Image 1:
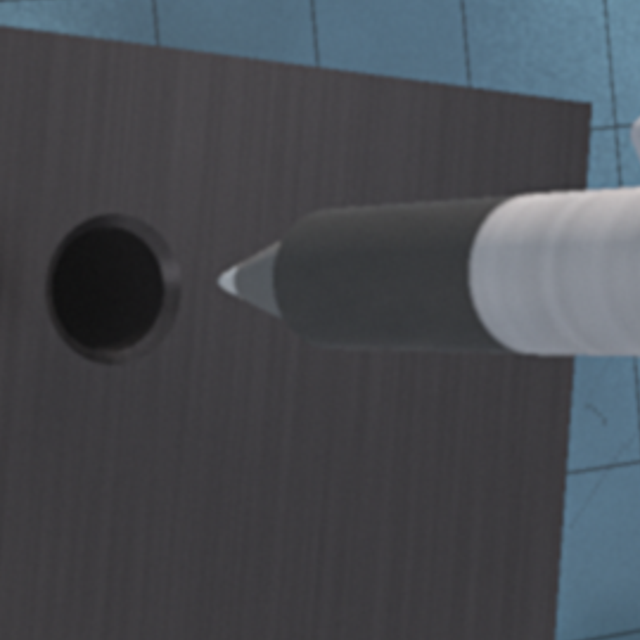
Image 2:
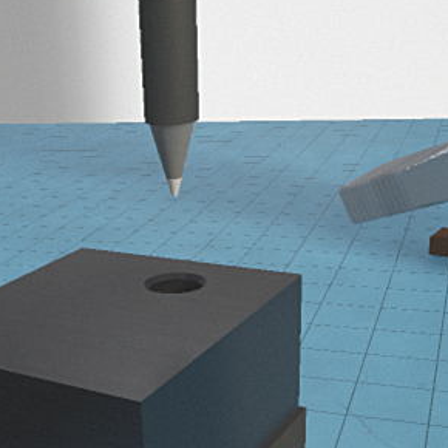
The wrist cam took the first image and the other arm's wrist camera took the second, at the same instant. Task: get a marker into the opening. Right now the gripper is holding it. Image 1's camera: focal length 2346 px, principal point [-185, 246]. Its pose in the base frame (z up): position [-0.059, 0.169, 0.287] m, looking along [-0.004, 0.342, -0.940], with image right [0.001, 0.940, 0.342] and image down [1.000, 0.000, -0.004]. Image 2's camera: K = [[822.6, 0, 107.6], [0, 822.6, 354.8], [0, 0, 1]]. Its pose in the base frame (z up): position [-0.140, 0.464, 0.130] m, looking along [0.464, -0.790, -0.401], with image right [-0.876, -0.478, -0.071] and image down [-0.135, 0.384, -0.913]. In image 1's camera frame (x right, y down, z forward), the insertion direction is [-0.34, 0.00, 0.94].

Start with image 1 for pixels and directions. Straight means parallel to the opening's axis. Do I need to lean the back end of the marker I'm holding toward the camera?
Yes.

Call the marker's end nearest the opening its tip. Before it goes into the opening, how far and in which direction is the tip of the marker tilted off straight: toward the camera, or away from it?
3° toward the camera

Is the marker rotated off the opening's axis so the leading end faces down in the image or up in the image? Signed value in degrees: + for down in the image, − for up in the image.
1

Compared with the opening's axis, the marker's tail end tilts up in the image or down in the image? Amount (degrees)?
up, 1°
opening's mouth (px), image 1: [114, 289]
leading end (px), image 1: [224, 281]
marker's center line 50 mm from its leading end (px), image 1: [572, 273]
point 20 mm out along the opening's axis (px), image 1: [207, 292]
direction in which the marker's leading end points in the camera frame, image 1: [-0.38, 0.03, 0.92]
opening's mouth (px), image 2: [175, 282]
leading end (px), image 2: [174, 195]
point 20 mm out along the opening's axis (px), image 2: [172, 204]
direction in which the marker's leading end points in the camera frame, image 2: [0.07, 0.89, 0.45]
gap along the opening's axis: 22 mm
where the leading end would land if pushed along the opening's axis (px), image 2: [178, 283]
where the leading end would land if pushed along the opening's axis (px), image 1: [119, 279]

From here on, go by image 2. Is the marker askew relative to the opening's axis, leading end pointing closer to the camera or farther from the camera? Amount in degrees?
farther, 3°

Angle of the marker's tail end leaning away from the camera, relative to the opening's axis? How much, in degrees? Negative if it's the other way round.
-3
